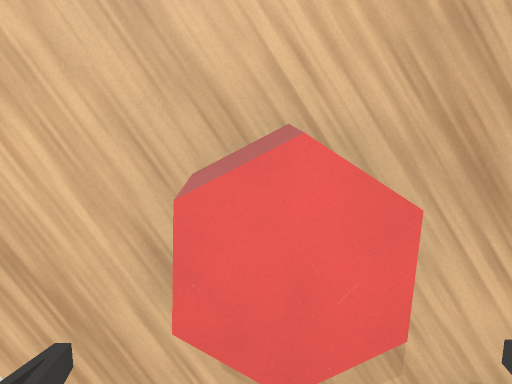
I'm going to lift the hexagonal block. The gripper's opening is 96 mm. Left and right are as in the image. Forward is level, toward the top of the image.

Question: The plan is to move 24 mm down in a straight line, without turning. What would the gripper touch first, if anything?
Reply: Nothing
